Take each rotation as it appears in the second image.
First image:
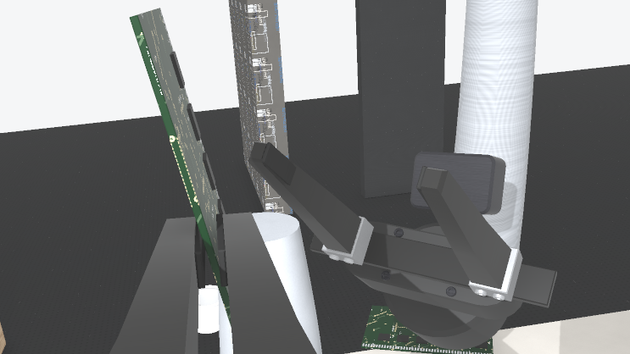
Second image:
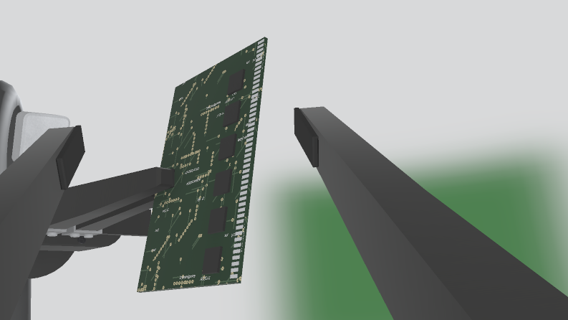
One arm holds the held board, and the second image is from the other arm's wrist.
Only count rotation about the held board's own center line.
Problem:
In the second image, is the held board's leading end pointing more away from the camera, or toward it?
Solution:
toward

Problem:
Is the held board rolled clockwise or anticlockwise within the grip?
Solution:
clockwise
